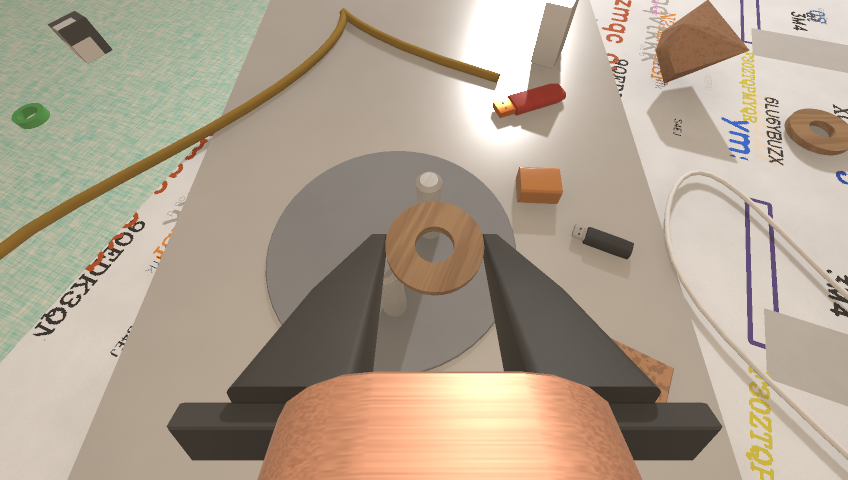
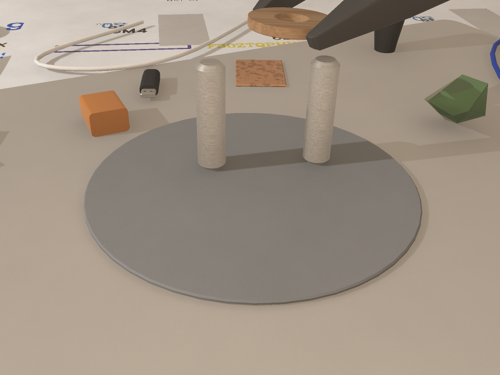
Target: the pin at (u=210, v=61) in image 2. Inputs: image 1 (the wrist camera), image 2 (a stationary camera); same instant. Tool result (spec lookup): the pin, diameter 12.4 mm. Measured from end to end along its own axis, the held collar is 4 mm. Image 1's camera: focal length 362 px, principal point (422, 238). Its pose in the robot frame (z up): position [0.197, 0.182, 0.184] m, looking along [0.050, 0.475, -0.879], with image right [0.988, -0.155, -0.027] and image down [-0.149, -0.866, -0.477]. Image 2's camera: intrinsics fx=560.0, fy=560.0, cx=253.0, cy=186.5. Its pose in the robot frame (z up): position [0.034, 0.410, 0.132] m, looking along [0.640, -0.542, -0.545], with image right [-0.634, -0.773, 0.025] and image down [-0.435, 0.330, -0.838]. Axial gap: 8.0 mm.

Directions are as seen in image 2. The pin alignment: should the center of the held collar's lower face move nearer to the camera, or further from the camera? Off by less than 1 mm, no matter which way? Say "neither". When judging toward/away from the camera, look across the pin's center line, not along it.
Nearer

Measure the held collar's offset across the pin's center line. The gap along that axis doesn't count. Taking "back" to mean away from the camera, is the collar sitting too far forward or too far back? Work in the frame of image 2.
too far back

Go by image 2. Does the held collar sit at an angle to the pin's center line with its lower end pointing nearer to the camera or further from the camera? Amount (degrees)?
Nearer, 3.0 degrees

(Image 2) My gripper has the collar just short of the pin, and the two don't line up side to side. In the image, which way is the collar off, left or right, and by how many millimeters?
Right, 33.3 mm

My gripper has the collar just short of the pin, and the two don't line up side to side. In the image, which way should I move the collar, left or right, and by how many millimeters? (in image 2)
Left, 33.3 mm

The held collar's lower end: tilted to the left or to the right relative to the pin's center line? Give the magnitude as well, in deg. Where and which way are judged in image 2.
Left, 2.0 degrees
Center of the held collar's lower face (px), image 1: (434, 248)
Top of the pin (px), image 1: (428, 179)
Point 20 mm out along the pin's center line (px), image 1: (428, 149)
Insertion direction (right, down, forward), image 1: [0.03, 0.48, 0.88]
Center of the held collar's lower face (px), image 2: (290, 27)
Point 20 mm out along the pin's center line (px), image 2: (209, 12)
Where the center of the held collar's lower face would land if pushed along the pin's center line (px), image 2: (289, 45)
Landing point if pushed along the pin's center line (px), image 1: (434, 257)
